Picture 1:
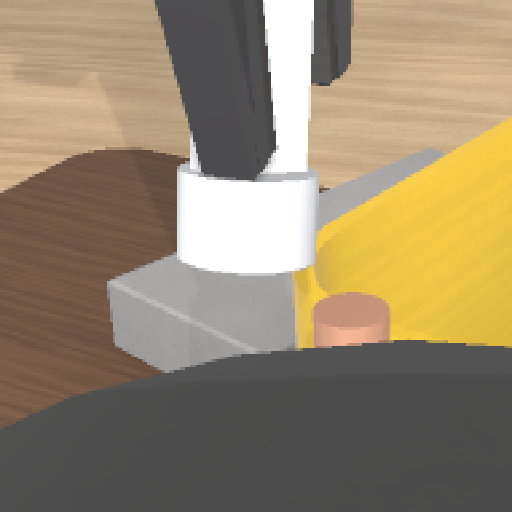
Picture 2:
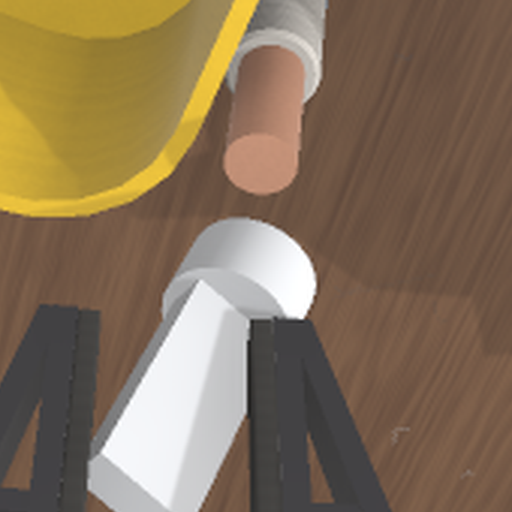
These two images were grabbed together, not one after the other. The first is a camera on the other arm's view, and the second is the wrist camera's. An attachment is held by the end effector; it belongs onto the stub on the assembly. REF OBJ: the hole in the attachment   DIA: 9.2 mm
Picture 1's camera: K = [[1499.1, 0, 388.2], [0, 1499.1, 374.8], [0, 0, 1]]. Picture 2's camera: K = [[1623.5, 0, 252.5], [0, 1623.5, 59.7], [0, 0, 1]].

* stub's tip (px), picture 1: (351, 310)
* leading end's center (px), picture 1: (246, 259)
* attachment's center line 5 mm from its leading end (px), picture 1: (247, 214)
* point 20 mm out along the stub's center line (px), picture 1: (346, 137)
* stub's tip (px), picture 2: (260, 164)
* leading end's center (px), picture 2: (253, 271)
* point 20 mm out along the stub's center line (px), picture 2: (247, 274)
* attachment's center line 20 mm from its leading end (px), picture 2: (194, 382)
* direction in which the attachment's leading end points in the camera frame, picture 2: [0.32, -0.49, 0.81]
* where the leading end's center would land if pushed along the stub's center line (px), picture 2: (256, 245)
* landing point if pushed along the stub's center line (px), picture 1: (249, 298)

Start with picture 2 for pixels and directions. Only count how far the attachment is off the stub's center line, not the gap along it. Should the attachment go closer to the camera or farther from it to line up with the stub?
Closer

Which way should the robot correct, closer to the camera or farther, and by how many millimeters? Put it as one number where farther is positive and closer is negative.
-11.9 mm

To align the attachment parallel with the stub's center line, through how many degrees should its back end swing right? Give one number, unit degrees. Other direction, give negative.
14

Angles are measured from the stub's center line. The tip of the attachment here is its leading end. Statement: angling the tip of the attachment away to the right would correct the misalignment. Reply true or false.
false

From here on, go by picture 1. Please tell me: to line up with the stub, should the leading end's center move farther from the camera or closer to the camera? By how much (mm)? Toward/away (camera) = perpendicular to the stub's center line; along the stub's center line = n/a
4.0 mm closer

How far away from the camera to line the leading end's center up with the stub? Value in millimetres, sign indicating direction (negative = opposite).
-4.0
